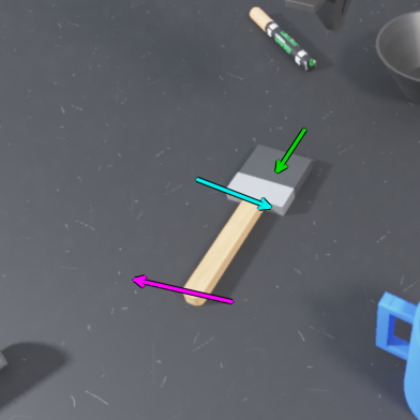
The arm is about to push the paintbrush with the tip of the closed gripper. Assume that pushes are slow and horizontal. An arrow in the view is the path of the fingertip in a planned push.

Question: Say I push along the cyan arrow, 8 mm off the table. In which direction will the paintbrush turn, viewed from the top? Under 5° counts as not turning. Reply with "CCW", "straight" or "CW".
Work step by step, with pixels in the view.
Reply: The push goes from [197, 179] to [269, 206].
In the view, it goes mostly right.
The center of mass is at [254, 202].
The push's line passes through the center of mass.
Pushing right, through the center of mass, slides it with almost no turn.
Answer: straight
